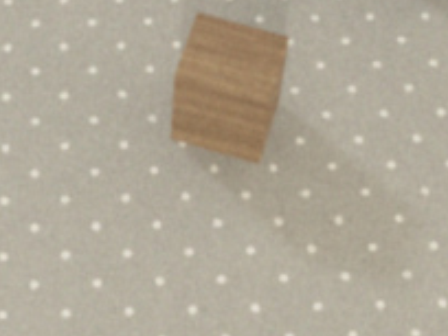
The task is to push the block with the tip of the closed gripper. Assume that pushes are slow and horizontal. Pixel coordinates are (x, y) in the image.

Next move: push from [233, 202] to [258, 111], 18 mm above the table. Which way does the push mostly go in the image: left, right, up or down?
up

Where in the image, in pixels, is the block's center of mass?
[228, 89]

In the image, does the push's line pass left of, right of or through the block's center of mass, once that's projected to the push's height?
Right of it

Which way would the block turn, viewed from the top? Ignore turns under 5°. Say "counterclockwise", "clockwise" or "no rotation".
counterclockwise
